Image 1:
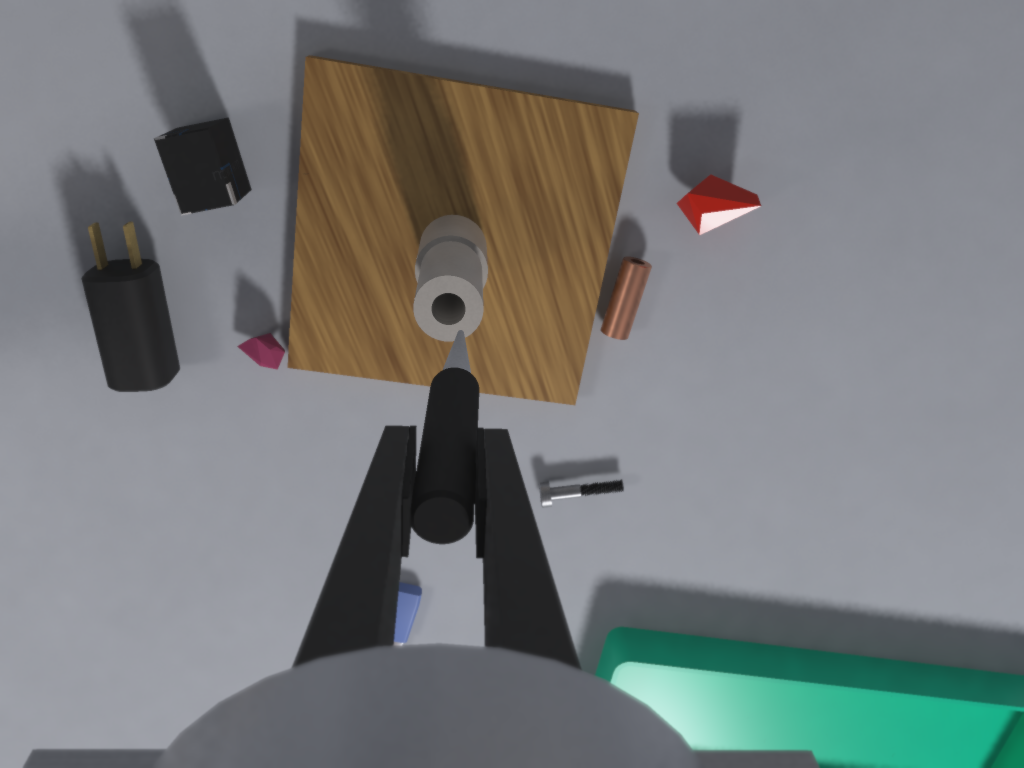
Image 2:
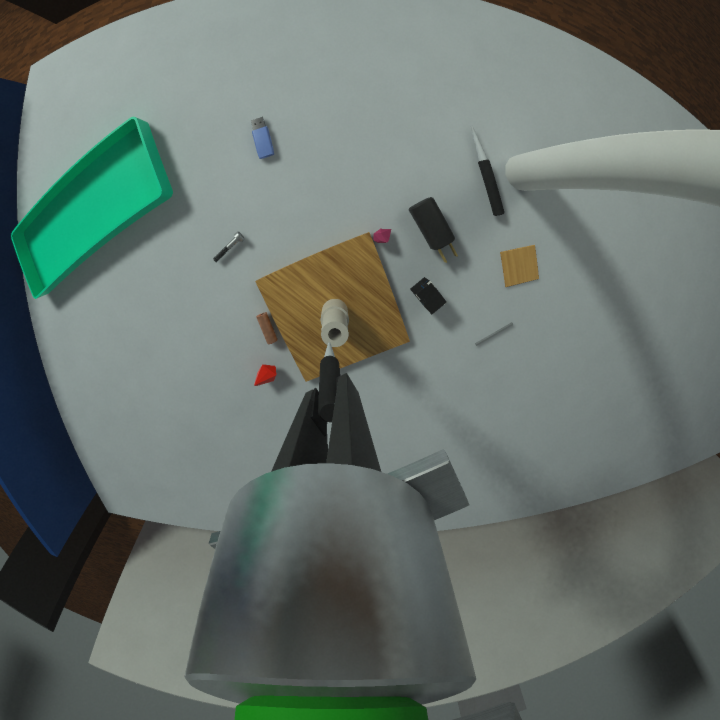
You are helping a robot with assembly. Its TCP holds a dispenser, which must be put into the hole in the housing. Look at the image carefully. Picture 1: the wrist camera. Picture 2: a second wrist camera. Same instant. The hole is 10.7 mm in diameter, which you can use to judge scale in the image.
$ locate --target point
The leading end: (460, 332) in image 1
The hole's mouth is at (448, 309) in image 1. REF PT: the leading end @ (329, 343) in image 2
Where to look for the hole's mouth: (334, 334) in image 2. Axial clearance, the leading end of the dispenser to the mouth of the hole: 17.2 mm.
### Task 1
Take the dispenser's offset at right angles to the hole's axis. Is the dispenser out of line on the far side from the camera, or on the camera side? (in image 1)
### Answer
On the far side from the camera, 0.9 mm.

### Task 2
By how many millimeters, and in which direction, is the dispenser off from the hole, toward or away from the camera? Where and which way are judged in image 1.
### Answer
0.9 mm away from the camera

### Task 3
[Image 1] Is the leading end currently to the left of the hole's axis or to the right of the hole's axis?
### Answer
Right

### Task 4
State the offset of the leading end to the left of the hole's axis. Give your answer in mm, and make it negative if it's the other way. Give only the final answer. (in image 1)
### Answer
-4.2
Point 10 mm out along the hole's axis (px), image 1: (447, 320)
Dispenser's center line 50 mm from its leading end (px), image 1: (452, 409)
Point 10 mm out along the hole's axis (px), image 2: (334, 338)
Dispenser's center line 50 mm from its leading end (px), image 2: (329, 371)
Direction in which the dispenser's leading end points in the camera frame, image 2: [-0.09, -0.41, 0.91]
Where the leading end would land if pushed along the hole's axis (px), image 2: (329, 335)
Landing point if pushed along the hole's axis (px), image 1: (461, 312)

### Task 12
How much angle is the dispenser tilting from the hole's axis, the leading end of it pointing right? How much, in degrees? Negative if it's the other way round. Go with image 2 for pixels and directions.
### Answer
-1
